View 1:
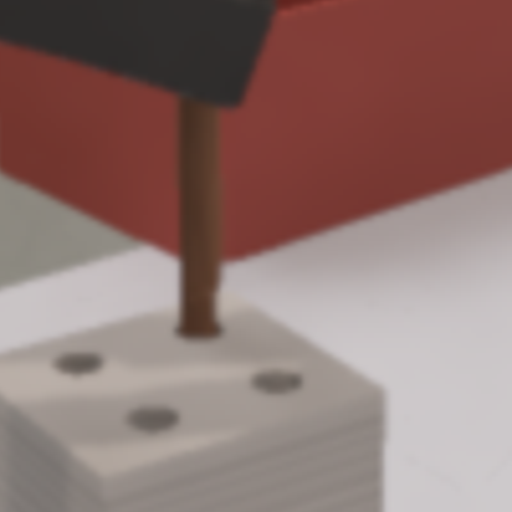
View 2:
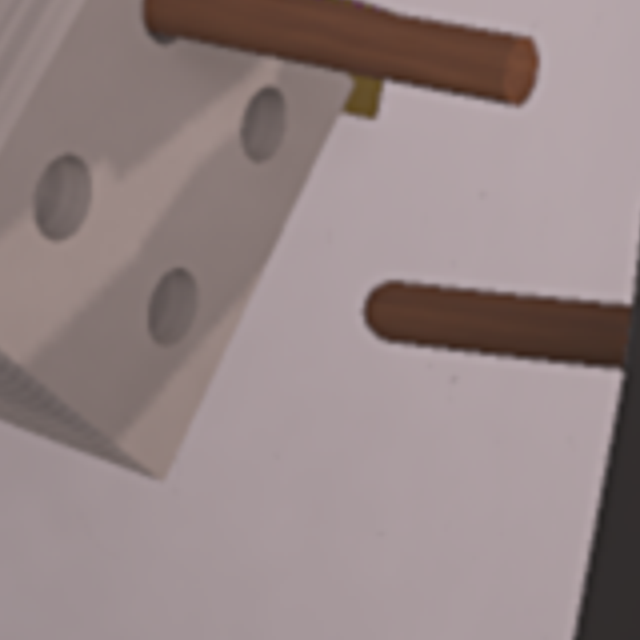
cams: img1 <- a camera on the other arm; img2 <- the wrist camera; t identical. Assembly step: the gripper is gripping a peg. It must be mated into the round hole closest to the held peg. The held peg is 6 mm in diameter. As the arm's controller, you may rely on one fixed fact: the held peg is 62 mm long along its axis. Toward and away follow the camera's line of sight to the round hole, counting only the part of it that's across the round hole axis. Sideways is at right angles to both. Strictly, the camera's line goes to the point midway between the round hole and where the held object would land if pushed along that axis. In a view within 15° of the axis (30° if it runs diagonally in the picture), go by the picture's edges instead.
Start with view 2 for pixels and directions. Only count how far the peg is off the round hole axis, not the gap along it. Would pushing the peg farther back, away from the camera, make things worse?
Yes

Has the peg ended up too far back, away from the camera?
Yes

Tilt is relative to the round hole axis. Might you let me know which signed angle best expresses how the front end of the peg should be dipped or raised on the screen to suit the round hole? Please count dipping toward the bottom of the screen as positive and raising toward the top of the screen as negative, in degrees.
-6°

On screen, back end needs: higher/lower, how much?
Lower, 6°

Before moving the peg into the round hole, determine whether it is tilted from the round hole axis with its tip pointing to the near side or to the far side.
Far side

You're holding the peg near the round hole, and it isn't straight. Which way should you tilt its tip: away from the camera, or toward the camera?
toward
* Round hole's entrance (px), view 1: (152, 418)
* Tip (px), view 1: (200, 299)
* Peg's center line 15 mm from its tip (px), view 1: (199, 194)
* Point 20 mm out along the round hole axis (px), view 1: (150, 290)
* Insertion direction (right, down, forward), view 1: [-0.01, 0.90, 0.43]
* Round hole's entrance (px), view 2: (173, 307)
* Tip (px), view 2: (369, 308)
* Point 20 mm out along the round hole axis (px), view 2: (345, 358)
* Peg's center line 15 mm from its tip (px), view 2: (505, 324)
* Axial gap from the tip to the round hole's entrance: 18.2 mm
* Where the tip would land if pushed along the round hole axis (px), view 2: (214, 266)
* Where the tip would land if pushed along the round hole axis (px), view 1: (202, 415)
